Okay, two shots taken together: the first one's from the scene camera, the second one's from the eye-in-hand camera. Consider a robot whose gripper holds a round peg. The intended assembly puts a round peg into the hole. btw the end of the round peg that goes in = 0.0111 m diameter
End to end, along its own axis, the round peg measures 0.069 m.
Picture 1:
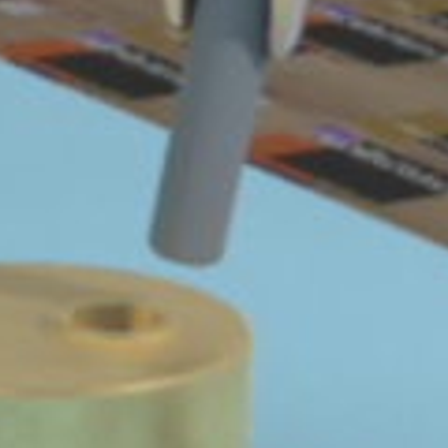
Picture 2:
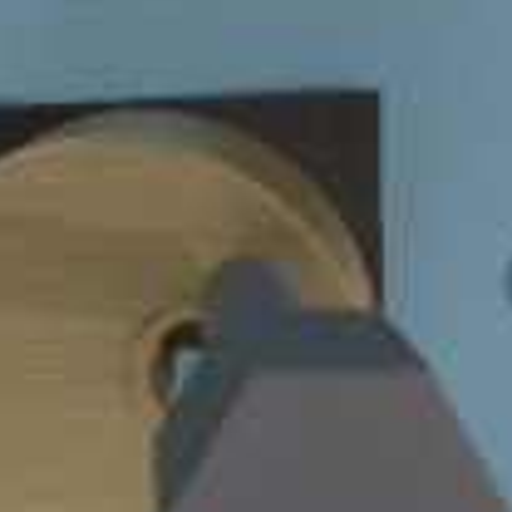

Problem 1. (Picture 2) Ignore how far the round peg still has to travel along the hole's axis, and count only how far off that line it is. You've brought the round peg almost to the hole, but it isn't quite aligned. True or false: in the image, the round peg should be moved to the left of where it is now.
True

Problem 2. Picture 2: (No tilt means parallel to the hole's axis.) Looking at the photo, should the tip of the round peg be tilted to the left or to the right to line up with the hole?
To the right.

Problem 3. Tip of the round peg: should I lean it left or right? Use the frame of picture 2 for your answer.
Right.

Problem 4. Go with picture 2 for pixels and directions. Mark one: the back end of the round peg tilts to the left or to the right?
right

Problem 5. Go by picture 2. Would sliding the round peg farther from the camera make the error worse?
No

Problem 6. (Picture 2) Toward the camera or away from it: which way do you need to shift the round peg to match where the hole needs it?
Away

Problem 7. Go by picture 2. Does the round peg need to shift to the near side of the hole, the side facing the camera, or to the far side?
far

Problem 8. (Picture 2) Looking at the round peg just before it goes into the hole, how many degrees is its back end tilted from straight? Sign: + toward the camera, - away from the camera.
+6.1°
